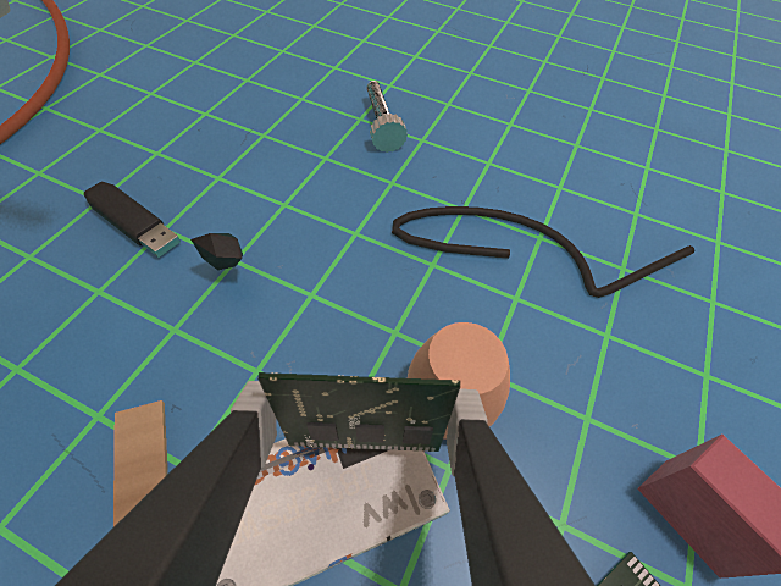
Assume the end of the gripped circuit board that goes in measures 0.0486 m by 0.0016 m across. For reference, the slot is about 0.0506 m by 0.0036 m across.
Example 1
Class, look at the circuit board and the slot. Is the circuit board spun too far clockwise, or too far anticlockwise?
clockwise
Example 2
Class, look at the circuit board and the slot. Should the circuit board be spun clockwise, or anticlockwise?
anticlockwise
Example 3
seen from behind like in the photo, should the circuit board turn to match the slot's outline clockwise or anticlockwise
anticlockwise
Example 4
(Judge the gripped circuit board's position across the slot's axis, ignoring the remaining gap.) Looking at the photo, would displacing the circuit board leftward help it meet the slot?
Yes
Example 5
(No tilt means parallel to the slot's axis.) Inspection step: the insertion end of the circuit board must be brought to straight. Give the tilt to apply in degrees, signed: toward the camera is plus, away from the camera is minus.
-2.6°
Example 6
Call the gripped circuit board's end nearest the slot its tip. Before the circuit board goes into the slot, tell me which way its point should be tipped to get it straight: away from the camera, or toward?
Away
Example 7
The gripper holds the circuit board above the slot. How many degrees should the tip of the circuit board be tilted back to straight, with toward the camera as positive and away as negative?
-2.6°
